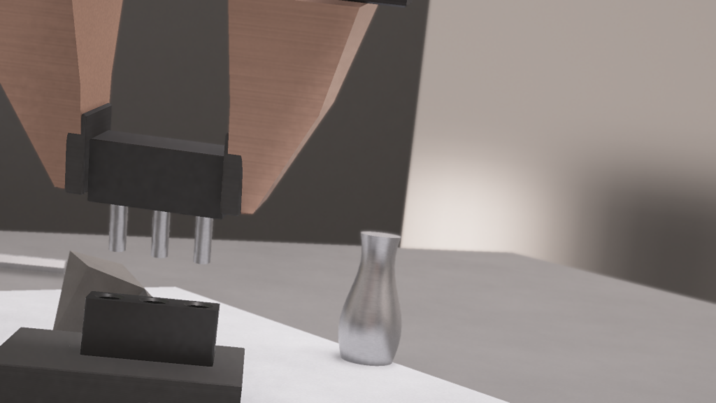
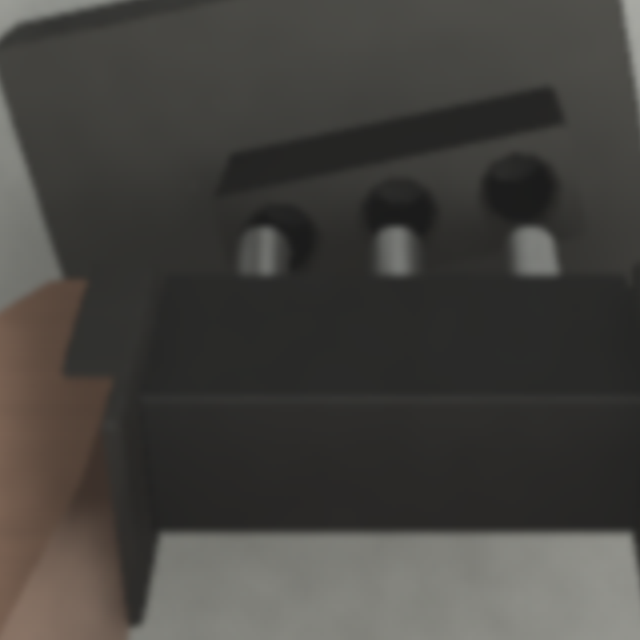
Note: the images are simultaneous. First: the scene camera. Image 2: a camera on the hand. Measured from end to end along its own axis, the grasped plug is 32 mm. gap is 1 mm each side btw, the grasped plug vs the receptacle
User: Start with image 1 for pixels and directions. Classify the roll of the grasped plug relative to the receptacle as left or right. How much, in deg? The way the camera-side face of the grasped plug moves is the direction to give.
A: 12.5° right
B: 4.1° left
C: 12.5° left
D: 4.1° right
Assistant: C
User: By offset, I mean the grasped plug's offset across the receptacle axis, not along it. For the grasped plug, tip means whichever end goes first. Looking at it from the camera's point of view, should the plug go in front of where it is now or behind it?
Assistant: front
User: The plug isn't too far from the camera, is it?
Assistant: Yes, it is.
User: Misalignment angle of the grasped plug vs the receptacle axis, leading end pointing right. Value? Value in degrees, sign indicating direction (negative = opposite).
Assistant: 2.5
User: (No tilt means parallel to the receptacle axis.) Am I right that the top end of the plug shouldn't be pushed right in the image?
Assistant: No
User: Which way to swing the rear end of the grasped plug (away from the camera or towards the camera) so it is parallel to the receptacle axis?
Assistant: away
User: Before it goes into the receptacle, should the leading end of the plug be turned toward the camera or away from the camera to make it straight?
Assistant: toward
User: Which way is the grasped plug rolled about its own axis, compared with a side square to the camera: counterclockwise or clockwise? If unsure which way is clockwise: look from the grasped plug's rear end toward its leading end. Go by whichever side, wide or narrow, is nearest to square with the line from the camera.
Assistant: clockwise
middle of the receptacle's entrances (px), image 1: (154, 300)
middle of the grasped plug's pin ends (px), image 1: (159, 255)
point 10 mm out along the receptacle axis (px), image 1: (158, 264)
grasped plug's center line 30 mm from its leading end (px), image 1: (165, 148)
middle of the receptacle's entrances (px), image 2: (399, 217)
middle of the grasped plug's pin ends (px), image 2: (395, 250)
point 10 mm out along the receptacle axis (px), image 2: (398, 252)
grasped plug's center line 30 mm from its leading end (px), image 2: (395, 456)
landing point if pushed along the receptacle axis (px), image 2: (397, 206)
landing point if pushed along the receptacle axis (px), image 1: (154, 300)
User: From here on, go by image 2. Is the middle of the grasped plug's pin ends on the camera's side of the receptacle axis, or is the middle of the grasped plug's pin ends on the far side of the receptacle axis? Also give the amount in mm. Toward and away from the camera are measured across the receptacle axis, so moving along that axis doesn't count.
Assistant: camera's side, 1.1 mm
